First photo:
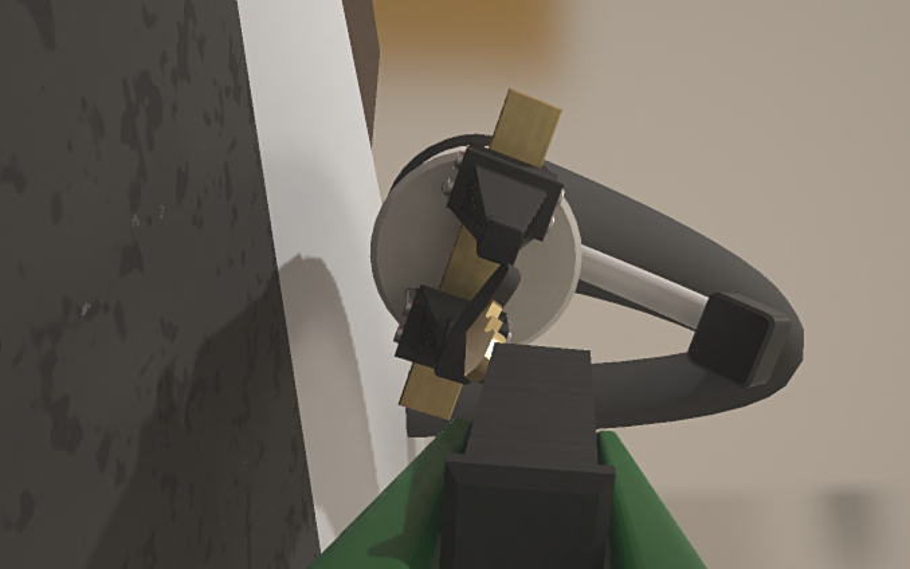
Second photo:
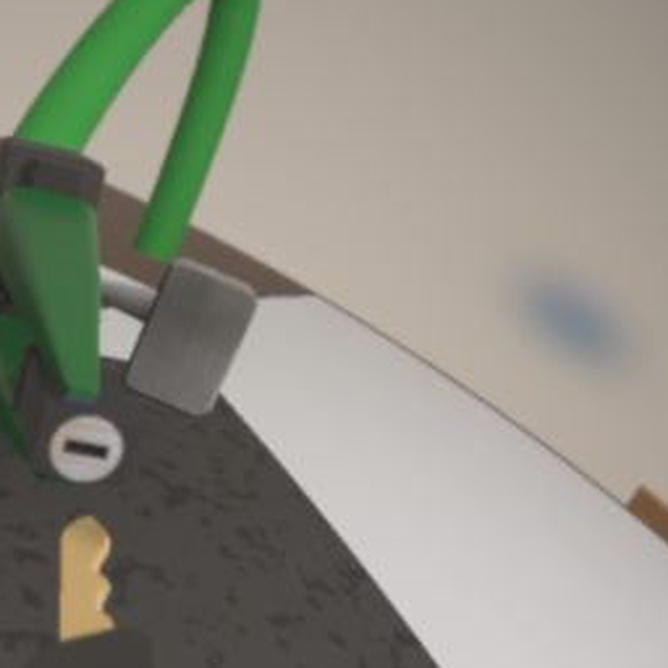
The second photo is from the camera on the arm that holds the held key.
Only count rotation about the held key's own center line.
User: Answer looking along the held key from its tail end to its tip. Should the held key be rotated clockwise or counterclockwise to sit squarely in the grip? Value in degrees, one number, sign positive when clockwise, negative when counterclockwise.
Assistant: 18
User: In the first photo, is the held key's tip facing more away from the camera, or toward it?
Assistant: Toward
